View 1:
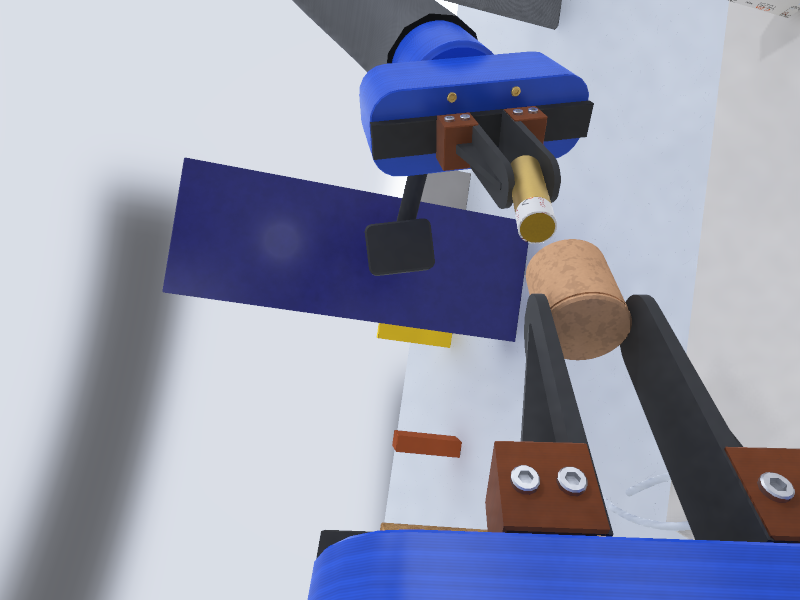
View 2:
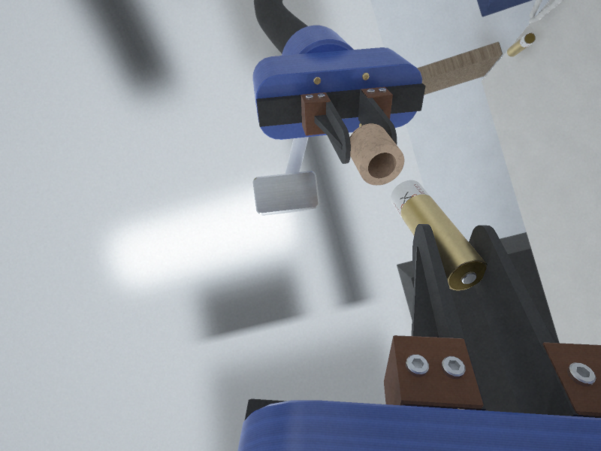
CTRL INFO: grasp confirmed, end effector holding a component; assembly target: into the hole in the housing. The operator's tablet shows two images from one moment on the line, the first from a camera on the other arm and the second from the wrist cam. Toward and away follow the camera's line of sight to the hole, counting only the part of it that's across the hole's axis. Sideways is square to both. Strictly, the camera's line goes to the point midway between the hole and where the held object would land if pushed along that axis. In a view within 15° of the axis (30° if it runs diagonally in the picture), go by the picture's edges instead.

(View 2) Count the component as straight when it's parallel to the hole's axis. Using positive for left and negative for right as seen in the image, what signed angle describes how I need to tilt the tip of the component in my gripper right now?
-2°
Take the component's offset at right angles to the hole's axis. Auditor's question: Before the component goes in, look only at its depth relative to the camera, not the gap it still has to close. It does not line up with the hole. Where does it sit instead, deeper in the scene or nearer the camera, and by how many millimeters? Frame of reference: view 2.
Nearer the camera, 6 mm
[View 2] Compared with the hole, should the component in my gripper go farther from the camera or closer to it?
It should go farther from the camera.
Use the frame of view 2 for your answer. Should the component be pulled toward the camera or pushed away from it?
pushed
